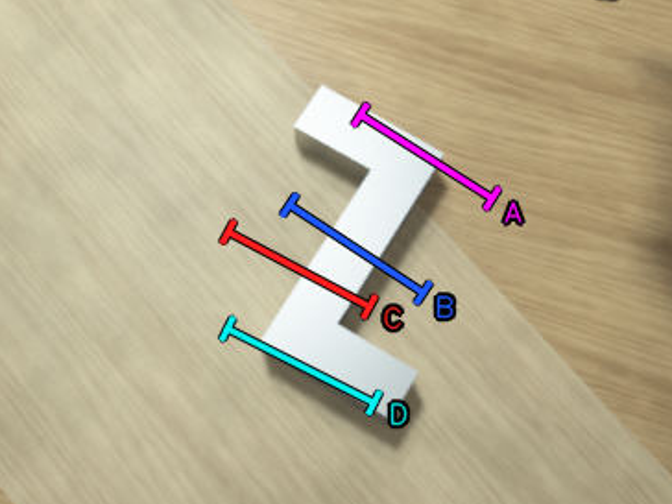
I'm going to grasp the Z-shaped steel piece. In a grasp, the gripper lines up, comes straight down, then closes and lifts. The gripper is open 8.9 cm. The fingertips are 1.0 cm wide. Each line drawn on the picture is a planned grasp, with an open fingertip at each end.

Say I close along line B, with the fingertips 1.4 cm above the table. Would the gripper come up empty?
No
